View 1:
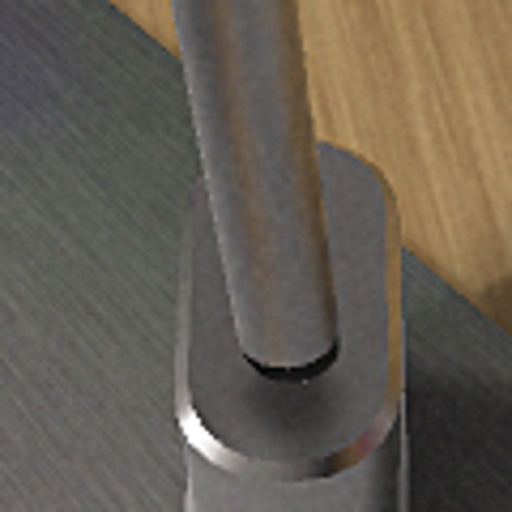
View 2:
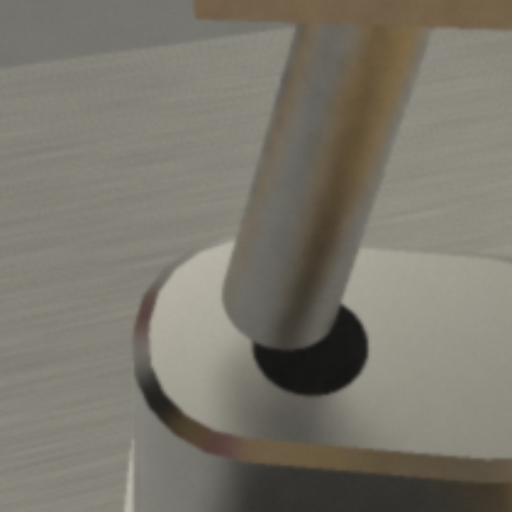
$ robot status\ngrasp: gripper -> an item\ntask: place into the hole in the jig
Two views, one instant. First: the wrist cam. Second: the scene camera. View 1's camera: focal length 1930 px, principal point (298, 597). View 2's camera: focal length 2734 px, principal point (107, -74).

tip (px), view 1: (288, 327)
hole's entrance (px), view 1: (291, 339)
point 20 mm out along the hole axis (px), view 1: (283, 226)
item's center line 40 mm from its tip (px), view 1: (236, 15)
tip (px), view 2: (279, 300)
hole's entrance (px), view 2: (310, 344)
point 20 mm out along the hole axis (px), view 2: (321, 222)
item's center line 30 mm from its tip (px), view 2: (345, 85)
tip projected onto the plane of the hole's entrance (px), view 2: (276, 341)
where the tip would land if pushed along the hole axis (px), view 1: (291, 364)
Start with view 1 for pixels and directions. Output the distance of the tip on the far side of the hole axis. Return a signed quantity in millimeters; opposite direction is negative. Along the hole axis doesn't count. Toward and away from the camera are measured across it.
-3.0
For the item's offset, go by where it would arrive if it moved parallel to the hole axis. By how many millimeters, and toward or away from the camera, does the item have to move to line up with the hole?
3.0 mm away from the camera.
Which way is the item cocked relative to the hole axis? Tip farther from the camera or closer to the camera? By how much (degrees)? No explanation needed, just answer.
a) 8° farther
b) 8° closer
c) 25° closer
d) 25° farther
b
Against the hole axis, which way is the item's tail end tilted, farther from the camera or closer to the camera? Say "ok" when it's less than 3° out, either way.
farther
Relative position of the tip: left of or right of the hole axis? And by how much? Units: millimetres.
left, 0.3 mm
